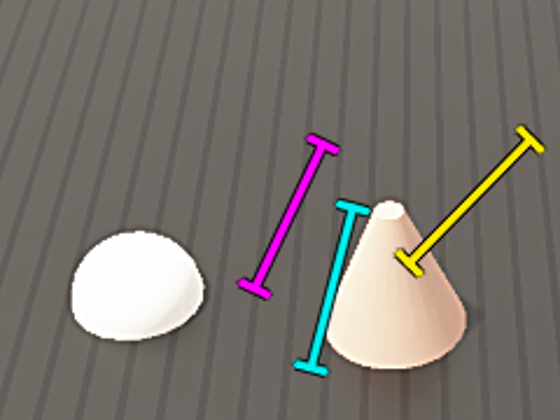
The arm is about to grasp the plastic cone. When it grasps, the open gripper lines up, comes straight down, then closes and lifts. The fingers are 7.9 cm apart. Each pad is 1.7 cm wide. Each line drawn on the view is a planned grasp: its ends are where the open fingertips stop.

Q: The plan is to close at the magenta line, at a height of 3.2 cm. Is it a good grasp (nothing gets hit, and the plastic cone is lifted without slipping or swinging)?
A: No.
